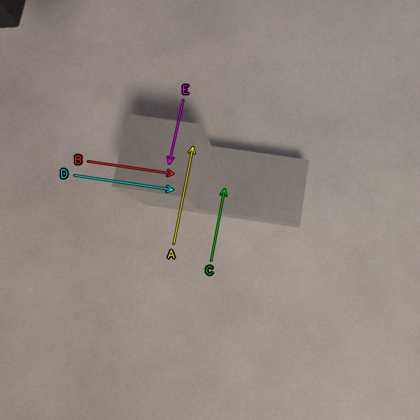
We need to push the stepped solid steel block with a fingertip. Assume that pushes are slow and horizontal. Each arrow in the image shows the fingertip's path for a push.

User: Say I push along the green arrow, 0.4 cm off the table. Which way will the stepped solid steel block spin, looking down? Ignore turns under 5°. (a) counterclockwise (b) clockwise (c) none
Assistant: a
